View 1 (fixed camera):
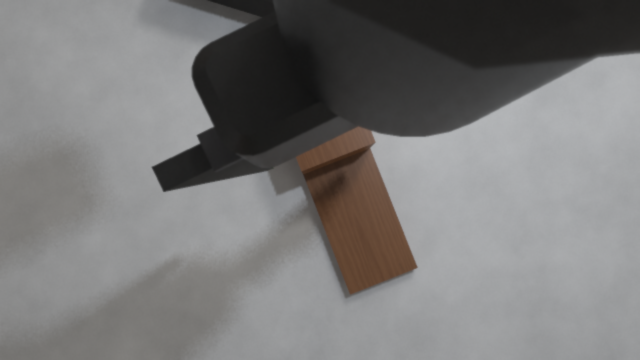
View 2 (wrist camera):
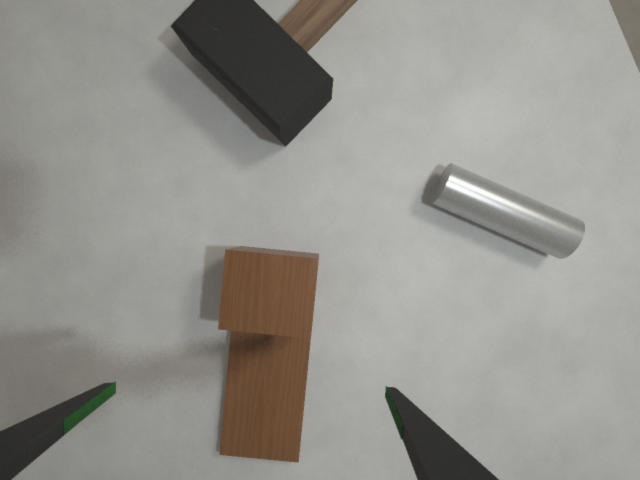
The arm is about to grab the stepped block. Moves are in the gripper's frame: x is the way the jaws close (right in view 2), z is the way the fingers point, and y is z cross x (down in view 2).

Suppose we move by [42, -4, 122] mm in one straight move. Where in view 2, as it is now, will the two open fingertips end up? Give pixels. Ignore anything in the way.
[266, 312] and [418, 315]

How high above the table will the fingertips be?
37 mm

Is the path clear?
No
